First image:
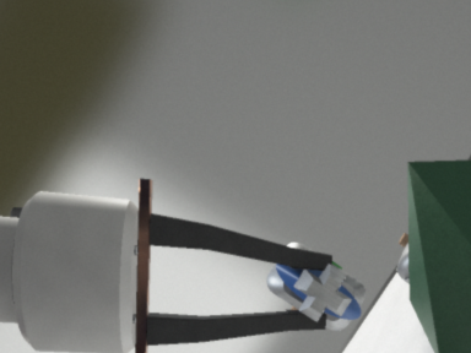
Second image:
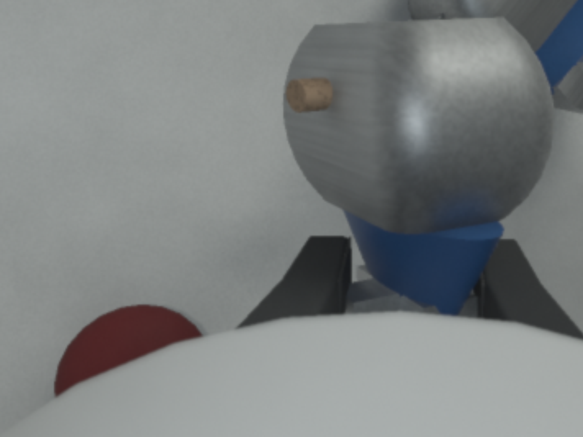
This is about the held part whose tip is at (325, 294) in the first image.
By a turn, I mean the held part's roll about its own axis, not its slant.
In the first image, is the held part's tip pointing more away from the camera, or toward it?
toward
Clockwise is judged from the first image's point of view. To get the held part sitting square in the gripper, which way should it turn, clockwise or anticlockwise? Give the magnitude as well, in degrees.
anticlockwise, 28°
